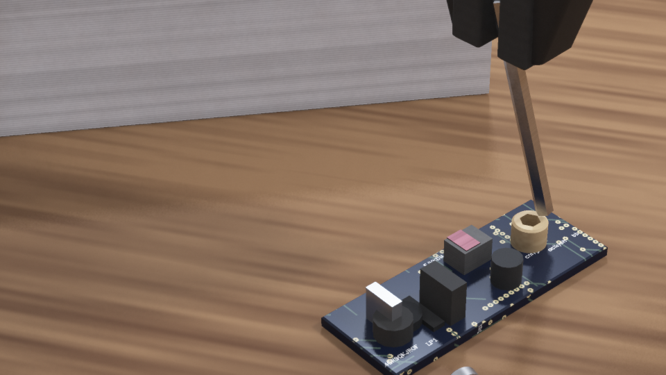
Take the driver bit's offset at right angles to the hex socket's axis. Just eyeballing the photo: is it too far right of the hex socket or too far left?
It's too far right.
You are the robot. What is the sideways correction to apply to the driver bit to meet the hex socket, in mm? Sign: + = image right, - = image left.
-3 mm
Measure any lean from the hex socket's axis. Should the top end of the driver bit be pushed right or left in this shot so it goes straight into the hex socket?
Right.
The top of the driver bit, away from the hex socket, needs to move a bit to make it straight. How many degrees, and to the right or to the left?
12° to the right
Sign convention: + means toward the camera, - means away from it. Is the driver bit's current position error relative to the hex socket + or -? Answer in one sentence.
The error is -.
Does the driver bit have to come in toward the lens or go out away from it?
in
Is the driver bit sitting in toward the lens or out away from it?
out
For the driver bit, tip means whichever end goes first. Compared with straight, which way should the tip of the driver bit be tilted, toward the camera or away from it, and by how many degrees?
Toward the camera, 8°
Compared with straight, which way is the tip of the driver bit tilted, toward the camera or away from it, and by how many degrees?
Away from the camera, 8°
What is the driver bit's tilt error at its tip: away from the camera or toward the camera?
The tip is off by 8° away from the camera.
